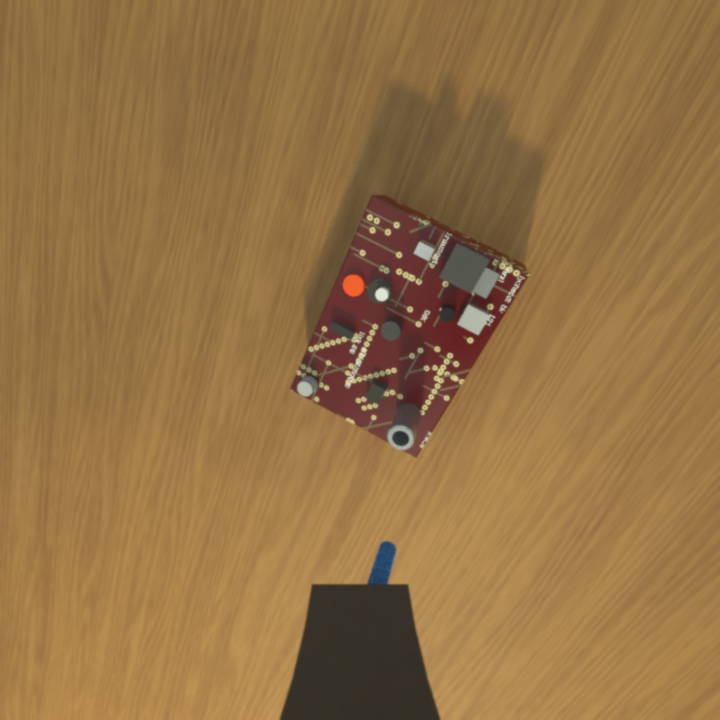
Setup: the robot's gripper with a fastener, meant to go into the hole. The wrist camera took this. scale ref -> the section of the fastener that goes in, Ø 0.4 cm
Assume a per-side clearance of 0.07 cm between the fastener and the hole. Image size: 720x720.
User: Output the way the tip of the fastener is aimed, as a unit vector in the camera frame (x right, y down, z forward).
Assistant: [0.25, -0.24, 0.94]
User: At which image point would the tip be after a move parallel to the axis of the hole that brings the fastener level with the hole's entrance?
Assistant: [413, 453]
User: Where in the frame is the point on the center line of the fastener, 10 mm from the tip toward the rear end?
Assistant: [378, 579]
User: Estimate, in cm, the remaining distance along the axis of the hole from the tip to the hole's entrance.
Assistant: 4.01 cm
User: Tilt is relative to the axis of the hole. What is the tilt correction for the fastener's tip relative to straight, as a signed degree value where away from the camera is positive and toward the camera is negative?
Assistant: -5°
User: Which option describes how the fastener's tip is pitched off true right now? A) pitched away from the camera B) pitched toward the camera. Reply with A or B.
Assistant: A
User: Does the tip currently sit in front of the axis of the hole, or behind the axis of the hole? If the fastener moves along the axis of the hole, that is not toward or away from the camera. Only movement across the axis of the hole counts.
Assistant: behind
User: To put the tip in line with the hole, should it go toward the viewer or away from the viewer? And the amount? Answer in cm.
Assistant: 0.37 cm toward
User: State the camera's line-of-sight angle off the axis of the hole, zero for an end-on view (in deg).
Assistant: 31
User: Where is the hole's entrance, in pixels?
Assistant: [400, 438]
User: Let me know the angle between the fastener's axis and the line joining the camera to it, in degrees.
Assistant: 38
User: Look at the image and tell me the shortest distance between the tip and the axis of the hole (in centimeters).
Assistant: 0.63
